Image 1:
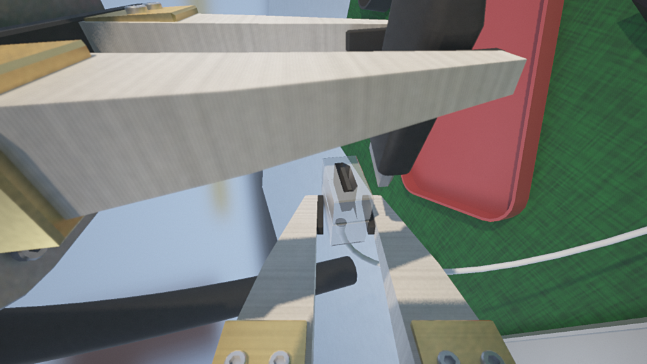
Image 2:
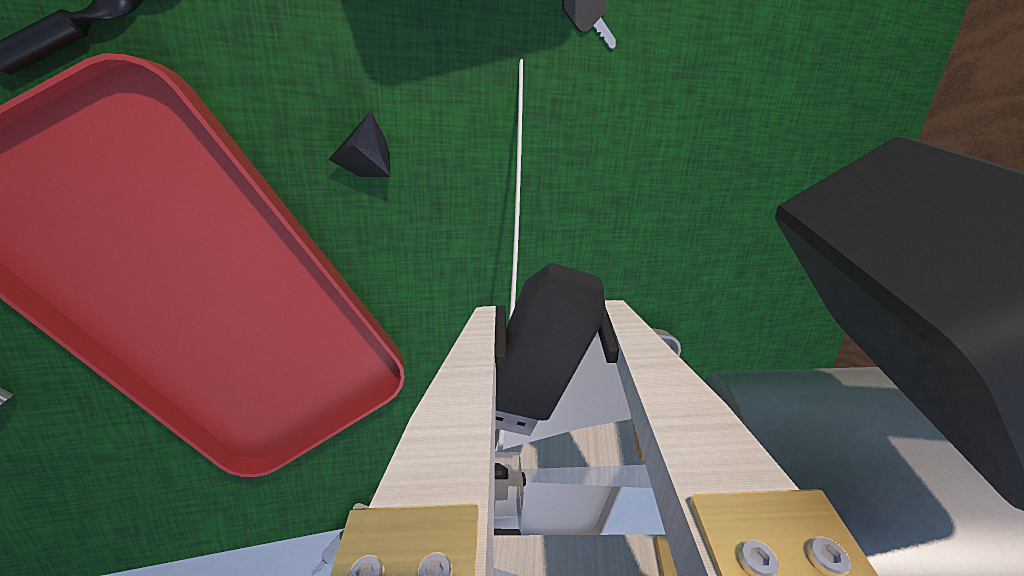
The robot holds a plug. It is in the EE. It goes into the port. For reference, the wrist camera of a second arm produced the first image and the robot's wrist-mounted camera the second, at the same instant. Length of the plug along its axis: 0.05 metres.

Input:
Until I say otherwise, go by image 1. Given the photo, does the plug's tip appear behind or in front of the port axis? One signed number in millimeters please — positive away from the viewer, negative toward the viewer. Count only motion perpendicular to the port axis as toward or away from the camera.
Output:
-3.3
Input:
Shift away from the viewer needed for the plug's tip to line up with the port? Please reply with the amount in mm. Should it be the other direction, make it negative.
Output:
3.3
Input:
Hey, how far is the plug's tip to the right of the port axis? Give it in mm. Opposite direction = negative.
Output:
9.9
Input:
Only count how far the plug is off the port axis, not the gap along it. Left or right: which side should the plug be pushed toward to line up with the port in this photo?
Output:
left
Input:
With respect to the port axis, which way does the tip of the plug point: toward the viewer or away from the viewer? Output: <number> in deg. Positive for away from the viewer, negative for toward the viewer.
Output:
16
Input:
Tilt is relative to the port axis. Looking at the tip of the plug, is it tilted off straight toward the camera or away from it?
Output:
Away
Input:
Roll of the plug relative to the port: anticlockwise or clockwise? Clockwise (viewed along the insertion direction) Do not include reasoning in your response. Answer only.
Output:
clockwise
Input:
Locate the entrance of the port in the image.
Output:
[346, 176]
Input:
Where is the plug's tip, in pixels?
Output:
[380, 166]
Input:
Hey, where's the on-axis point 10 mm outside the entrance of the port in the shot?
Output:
[349, 151]
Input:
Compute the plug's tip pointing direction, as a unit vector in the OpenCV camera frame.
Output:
[0.00, 0.52, 0.85]
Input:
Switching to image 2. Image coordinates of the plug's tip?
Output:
[505, 424]
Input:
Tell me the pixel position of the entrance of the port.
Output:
[480, 471]
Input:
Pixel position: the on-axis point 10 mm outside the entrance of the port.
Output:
[481, 446]
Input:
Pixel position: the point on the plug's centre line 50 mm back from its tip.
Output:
[575, 276]
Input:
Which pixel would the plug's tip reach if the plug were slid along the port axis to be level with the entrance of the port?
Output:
[504, 446]
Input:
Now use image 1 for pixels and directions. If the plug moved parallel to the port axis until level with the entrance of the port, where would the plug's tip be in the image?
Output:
[375, 188]
